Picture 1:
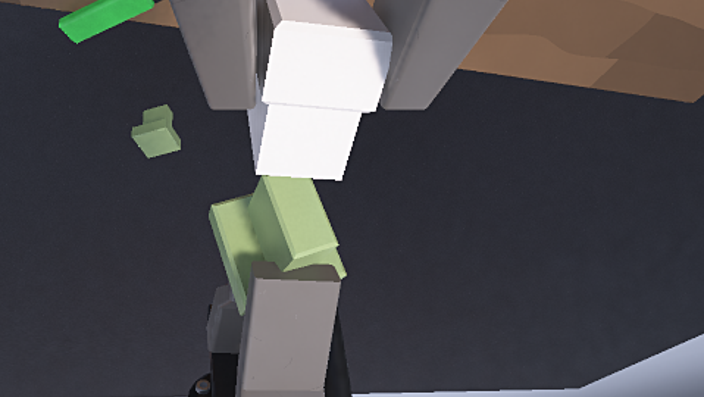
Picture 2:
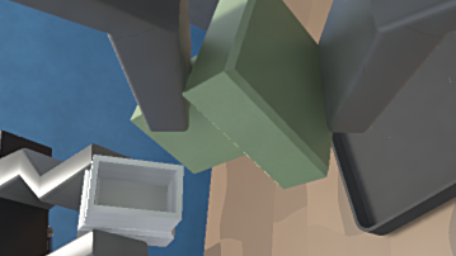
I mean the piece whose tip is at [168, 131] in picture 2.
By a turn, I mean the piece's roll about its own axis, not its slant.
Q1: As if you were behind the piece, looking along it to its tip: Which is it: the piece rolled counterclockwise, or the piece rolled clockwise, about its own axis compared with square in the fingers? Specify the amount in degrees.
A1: Clockwise, 18.9 degrees

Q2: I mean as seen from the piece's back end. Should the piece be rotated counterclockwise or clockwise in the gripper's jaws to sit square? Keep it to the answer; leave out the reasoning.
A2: Counterclockwise

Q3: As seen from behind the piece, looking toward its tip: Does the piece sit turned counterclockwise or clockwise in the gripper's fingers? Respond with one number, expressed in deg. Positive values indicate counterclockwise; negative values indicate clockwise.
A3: -18.9

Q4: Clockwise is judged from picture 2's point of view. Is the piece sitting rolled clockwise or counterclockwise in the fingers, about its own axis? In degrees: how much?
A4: Clockwise, 18.9 degrees
